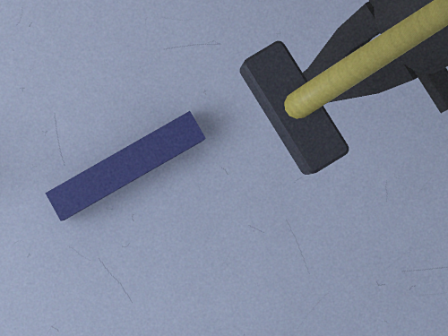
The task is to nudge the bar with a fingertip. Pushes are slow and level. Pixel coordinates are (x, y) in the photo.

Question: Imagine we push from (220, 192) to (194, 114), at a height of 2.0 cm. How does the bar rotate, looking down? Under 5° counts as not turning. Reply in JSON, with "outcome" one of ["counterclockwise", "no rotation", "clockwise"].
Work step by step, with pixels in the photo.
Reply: In the photo, it goes mostly up.
The center of mass is at (126, 166).
The push's line passes right of the center of mass.
Pushing up, right of the center of mass, turns it counterclockwise.
Answer: {"outcome": "counterclockwise"}
